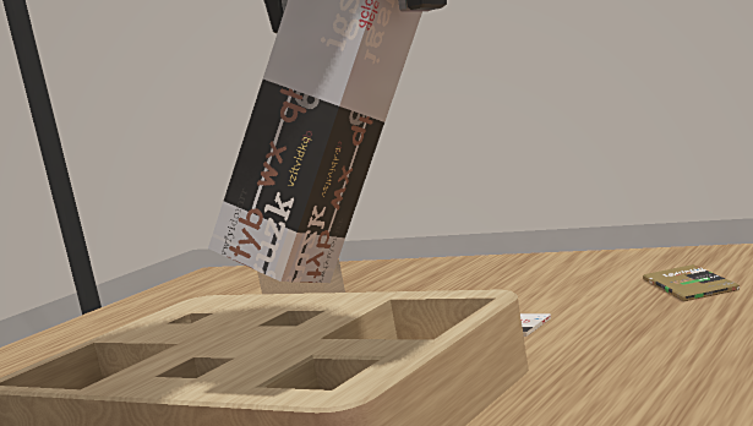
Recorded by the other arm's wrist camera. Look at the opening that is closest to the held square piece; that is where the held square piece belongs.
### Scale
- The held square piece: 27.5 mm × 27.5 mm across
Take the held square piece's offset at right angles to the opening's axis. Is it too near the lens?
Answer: Yes
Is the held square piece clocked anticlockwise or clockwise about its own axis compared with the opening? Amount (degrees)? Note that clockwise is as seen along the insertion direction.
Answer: 3° anticlockwise
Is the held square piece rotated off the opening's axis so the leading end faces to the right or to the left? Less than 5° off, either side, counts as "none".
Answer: left
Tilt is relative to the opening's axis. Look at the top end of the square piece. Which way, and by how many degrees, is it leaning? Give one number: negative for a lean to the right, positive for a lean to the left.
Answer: -29°
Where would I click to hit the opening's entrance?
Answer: (321, 371)
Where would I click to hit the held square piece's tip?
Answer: (270, 266)
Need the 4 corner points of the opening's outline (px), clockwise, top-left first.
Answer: (259, 386), (312, 355), (381, 357), (331, 389)
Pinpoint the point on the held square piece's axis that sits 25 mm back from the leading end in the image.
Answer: (296, 188)
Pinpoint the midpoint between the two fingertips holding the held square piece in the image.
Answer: (358, 21)
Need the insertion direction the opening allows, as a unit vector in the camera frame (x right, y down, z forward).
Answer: [0.16, 0.96, 0.22]
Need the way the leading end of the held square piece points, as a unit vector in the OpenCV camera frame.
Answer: [-0.33, 0.93, 0.13]
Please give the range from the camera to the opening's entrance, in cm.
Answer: 31.7 cm
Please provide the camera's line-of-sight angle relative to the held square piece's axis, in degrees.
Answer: 80
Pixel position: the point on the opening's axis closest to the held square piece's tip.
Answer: (298, 258)
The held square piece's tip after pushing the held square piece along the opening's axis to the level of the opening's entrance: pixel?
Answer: (294, 379)
